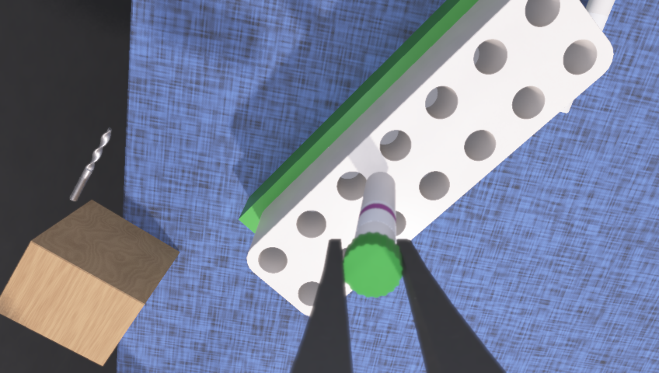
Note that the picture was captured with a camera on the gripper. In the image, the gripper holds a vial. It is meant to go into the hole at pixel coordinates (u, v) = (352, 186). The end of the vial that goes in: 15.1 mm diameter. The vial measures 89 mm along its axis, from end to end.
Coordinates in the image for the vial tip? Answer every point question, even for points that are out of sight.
(380, 185)

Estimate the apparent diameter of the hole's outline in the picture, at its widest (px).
31

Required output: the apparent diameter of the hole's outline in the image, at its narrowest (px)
29

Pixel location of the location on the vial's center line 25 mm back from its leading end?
(378, 202)

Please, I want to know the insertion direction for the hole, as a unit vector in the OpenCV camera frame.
[-0.02, -0.32, 0.95]

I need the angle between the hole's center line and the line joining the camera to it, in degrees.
19

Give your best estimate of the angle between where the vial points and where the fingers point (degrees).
12

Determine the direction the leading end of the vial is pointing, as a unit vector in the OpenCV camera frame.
[0.15, -0.31, 0.94]

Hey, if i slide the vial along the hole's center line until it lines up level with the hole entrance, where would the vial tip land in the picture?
(378, 180)

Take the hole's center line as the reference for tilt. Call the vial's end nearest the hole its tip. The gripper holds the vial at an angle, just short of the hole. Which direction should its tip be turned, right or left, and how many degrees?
Left, 9 degrees

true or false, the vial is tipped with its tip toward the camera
false

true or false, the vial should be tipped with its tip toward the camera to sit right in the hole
true

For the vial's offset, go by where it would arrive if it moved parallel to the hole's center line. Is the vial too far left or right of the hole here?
right

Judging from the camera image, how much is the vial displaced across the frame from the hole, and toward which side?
14.0 mm toward the right

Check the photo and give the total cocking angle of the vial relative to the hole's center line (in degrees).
9
